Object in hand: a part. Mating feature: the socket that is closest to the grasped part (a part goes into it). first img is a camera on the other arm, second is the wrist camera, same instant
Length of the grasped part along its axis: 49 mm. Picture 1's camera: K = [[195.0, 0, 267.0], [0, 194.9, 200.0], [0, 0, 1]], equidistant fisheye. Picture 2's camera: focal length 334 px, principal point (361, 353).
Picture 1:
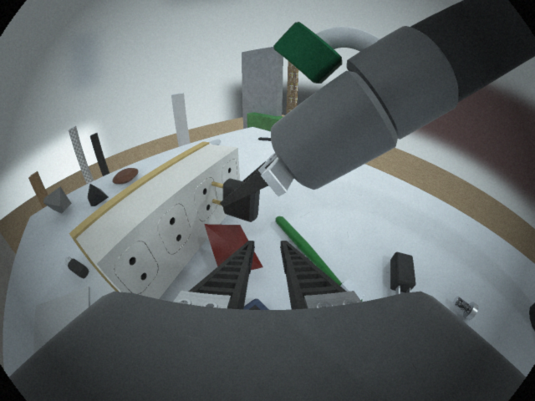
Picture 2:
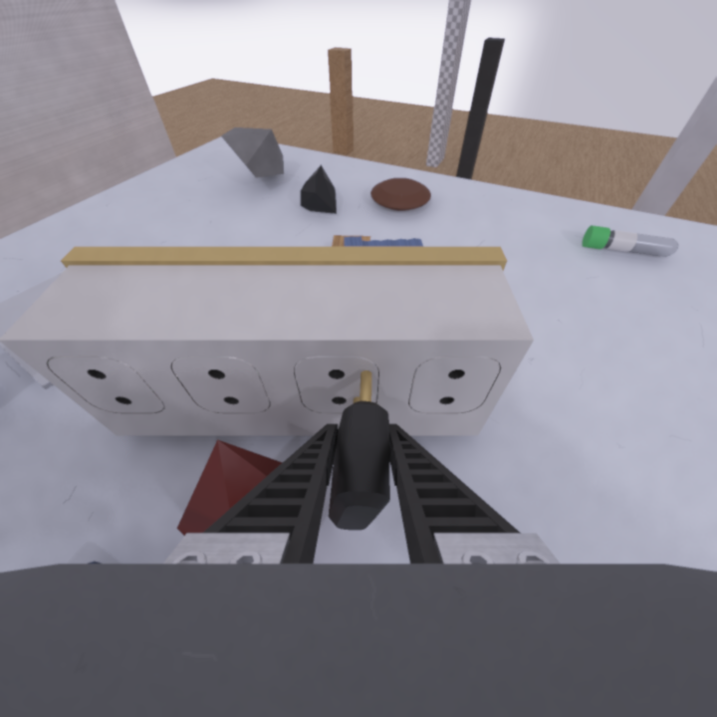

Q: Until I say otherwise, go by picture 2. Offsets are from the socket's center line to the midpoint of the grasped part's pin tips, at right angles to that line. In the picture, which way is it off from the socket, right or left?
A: right

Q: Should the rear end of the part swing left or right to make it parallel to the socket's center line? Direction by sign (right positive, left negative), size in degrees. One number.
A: 2

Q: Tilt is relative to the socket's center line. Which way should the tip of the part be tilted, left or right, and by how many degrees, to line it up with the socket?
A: Left, 2 degrees

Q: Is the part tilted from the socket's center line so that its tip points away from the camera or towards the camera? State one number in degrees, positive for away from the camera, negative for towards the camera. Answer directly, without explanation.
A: -1

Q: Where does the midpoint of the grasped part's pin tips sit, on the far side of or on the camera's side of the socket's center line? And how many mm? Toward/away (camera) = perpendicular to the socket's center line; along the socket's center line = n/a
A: Camera's side, 3.2 mm

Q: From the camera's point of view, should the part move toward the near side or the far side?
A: Toward the far side.

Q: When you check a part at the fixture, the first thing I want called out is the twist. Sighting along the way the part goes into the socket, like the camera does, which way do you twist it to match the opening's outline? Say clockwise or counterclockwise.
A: counterclockwise

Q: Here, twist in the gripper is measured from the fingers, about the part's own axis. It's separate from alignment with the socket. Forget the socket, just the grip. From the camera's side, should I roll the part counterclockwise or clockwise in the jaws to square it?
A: counterclockwise

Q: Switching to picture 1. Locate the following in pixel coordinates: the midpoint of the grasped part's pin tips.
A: (212, 192)

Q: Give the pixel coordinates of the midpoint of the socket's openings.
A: (206, 199)

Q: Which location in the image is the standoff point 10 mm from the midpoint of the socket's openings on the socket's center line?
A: (214, 201)

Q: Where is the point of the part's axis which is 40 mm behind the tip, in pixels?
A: (247, 202)

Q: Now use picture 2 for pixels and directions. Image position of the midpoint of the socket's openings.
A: (337, 388)

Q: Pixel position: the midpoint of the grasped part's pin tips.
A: (362, 386)

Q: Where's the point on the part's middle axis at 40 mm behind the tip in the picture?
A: (357, 489)

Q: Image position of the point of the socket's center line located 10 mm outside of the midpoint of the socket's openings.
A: (336, 409)

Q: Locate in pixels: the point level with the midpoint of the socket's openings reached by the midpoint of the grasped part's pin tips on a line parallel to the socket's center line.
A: (362, 384)

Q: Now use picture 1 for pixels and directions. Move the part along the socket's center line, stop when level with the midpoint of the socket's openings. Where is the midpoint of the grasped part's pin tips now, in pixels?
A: (211, 192)

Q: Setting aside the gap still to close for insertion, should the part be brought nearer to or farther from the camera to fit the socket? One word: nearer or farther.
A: nearer

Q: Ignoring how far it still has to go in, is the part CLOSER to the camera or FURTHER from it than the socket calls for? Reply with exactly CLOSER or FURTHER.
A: FURTHER
